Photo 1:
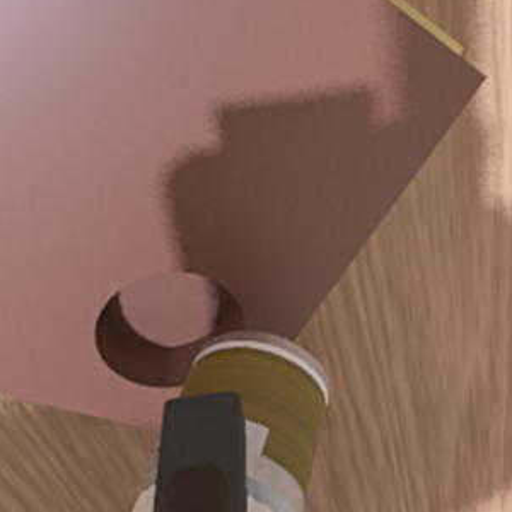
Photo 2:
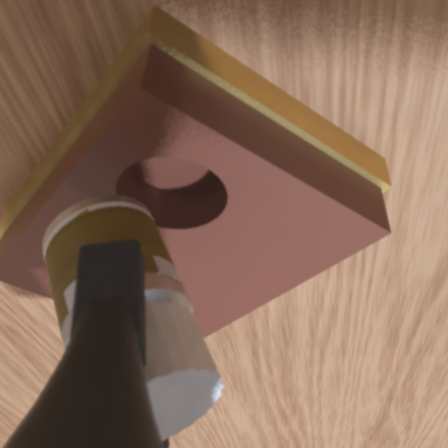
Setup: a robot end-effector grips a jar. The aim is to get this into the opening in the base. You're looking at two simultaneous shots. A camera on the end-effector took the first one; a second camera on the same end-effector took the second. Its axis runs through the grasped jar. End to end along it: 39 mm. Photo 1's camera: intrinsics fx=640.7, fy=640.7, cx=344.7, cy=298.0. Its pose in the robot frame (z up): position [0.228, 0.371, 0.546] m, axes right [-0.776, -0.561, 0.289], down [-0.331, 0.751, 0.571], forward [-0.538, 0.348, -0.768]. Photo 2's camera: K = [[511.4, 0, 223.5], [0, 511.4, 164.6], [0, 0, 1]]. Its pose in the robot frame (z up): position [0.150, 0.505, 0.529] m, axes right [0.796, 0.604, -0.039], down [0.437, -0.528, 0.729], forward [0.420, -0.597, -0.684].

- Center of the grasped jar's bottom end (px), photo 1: x=265, y=370
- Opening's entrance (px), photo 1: x=172, y=333
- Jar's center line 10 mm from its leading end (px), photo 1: x=249, y=420
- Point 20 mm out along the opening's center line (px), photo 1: x=183, y=419
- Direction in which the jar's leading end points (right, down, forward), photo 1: [0.16, -0.67, 0.73]
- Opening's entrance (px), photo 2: x=171, y=196
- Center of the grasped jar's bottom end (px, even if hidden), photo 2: x=97, y=230
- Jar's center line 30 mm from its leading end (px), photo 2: x=141, y=360
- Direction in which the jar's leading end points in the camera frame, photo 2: [-0.40, -0.60, 0.69]
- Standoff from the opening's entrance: 11.2 mm
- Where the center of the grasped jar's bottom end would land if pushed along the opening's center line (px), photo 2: x=108, y=187
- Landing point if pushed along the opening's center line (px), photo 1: x=253, y=328

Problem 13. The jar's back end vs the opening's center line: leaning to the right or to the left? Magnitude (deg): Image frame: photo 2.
Right, 24 deg

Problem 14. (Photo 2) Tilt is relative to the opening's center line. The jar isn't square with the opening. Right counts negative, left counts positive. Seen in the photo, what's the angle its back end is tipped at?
-24°

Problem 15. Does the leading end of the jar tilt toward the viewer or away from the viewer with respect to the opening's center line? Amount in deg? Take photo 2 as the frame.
Away, 12 deg

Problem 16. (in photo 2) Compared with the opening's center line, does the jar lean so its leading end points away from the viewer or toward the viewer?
Away

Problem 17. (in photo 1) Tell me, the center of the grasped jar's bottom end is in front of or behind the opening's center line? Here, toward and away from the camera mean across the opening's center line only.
Behind

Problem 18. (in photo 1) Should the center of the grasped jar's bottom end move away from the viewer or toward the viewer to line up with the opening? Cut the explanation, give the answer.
Toward

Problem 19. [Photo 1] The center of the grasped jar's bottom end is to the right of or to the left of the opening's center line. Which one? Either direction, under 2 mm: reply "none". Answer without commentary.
Right

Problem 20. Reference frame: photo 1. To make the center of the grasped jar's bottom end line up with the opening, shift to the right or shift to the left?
Left
